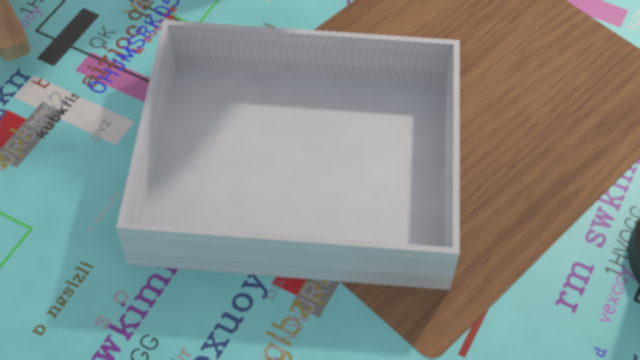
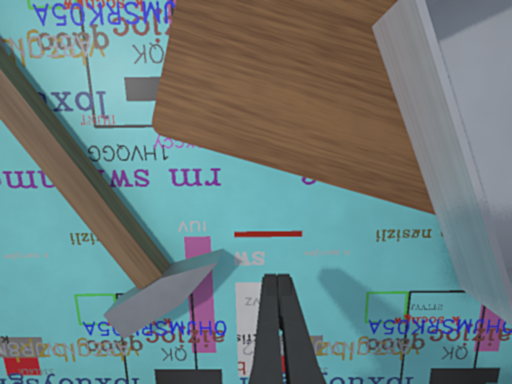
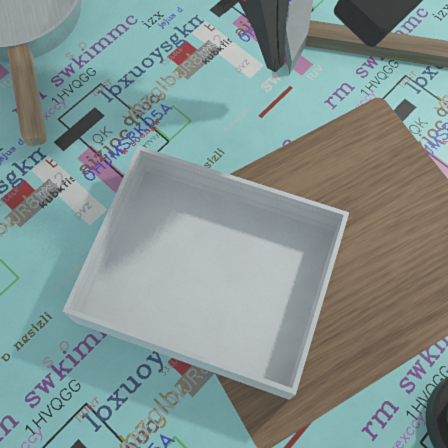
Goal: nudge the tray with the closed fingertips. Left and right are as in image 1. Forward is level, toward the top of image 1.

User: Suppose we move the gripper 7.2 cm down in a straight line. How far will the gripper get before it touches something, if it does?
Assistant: About 6.0 cm
